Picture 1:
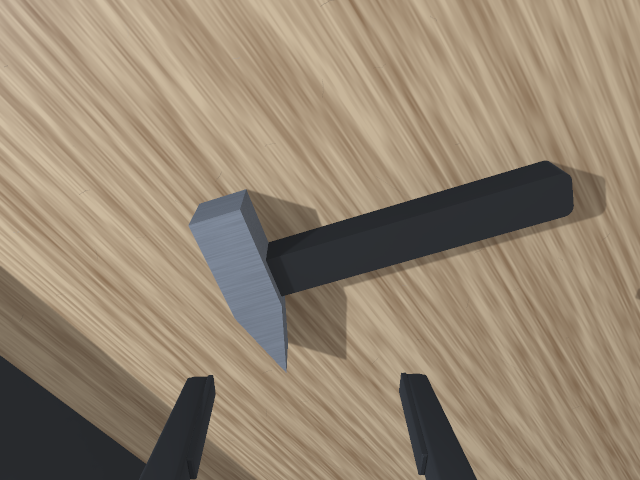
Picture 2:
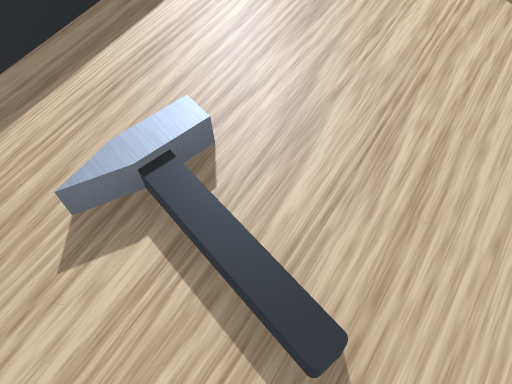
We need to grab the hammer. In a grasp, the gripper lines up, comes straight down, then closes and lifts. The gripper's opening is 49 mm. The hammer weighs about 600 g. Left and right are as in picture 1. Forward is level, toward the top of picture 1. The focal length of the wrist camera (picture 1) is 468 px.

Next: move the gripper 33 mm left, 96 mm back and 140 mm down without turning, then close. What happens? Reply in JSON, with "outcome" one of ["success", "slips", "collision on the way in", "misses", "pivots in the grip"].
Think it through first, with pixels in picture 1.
Open fingertips: [216, 335] and [295, 334]
Their height above the table: 14 mm
Way in: clear.
The fingers overlap it by 14 mm from their tips.
Width at the pads: 13 mm
Once gripped, the pads press on it about 15° from head-on.
Weight: about 600 g
Center of mass: [263, 269], 48 mm horizontally from the middle of where it's gripped
That's more twist than the pads can resist.
Answer: {"outcome": "pivots in the grip"}
